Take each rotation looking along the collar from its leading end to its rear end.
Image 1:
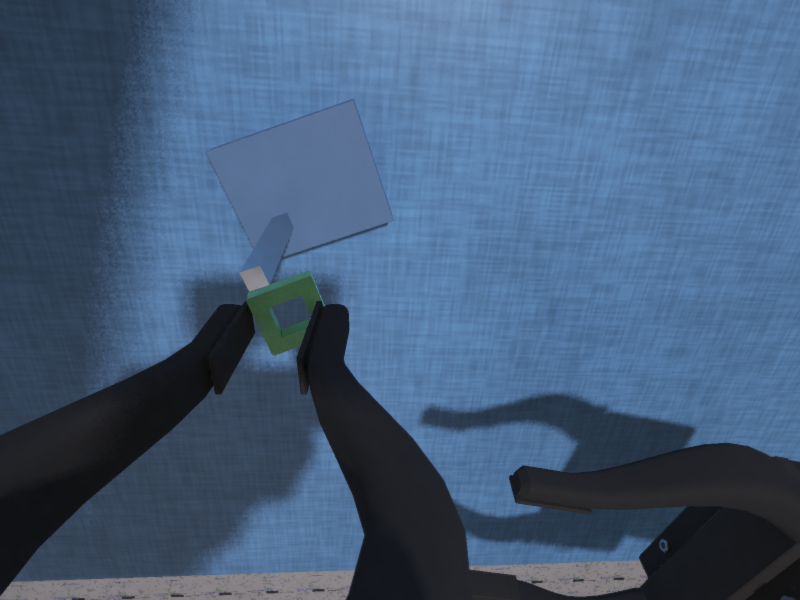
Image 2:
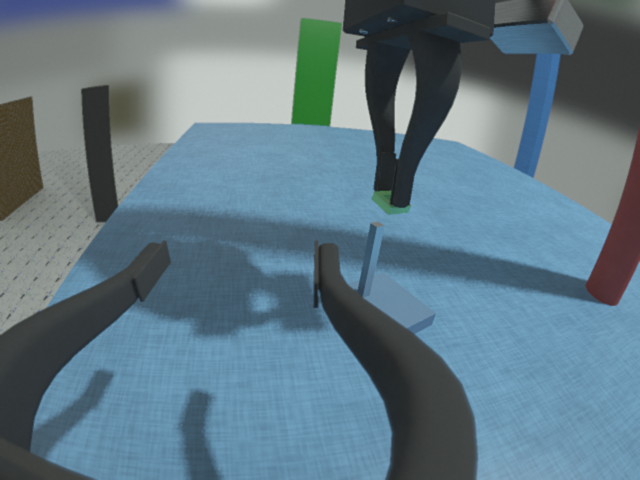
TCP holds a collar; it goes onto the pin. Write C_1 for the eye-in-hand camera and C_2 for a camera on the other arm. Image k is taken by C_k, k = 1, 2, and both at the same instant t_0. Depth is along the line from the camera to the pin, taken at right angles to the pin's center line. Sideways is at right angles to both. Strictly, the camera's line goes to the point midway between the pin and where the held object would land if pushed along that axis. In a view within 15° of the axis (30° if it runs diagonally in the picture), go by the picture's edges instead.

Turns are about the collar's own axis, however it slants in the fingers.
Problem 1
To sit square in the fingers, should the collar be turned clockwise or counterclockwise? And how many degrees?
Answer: 17.0° counterclockwise

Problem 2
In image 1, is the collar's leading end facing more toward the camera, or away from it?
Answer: Away

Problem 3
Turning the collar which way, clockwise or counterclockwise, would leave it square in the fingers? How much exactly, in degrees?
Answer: 17.0° counterclockwise
